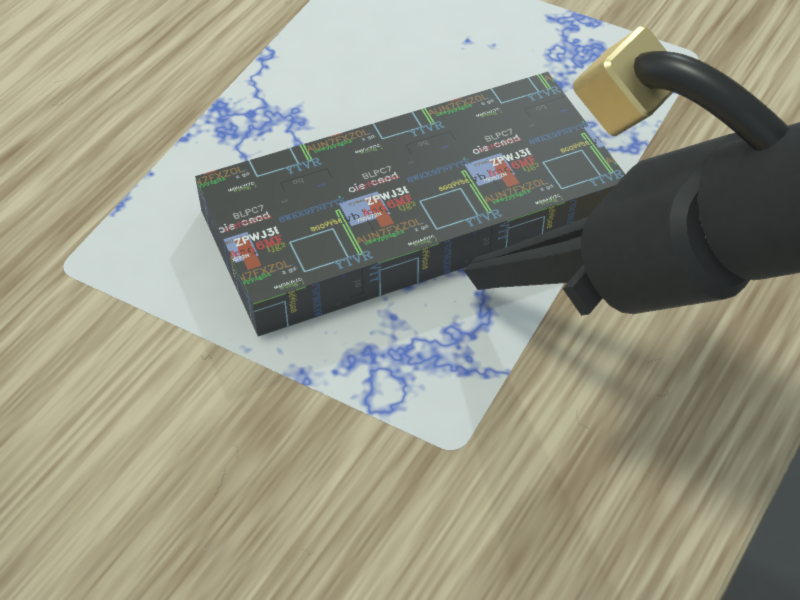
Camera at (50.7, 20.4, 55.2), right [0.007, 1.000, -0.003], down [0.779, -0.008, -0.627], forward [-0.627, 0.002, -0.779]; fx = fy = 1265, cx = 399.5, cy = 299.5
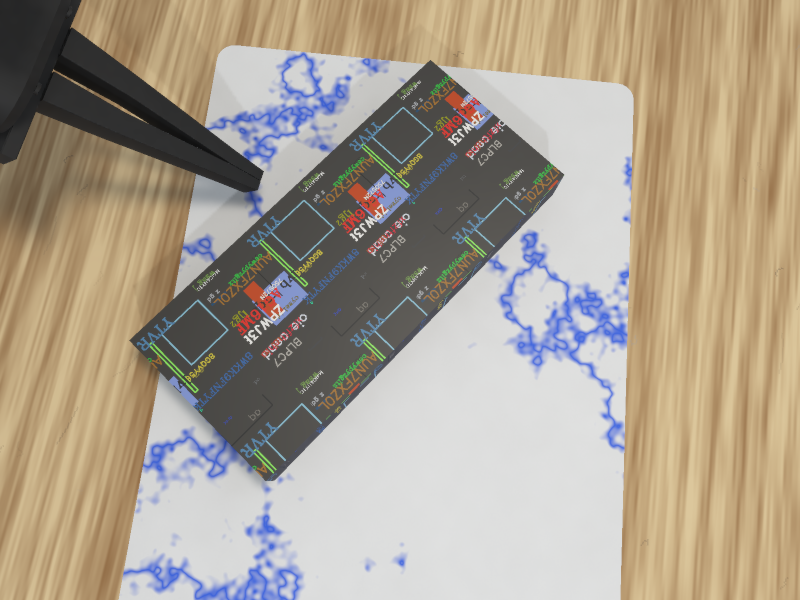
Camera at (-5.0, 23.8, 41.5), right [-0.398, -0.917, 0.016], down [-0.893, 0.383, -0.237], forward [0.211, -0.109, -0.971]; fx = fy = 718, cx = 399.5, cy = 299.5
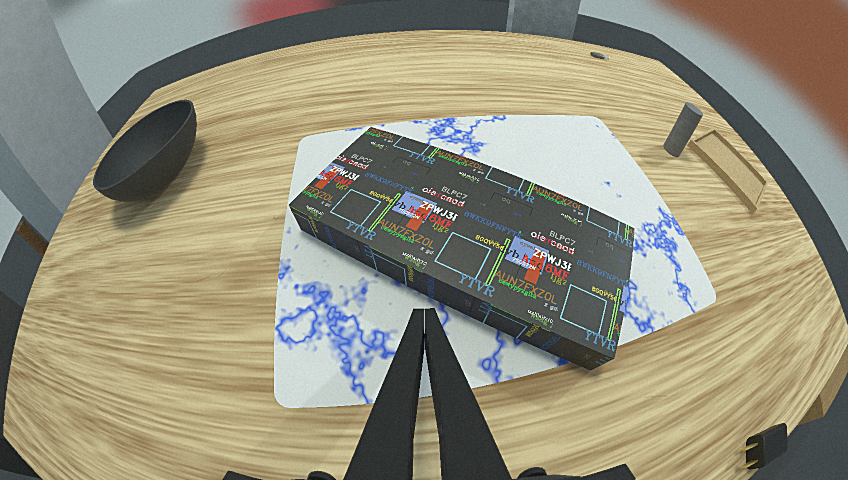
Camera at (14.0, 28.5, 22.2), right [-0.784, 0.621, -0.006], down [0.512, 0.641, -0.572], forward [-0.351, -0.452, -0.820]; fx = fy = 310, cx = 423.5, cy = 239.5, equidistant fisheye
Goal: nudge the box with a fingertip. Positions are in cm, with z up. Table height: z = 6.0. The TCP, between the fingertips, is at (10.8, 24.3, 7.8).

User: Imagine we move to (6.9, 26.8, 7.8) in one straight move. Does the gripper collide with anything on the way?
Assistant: Yes

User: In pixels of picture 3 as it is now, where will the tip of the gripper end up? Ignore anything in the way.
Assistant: (514, 308)

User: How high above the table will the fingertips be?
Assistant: 1.8 cm

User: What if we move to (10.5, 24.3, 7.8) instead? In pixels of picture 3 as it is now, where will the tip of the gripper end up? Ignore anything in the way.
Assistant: (430, 315)
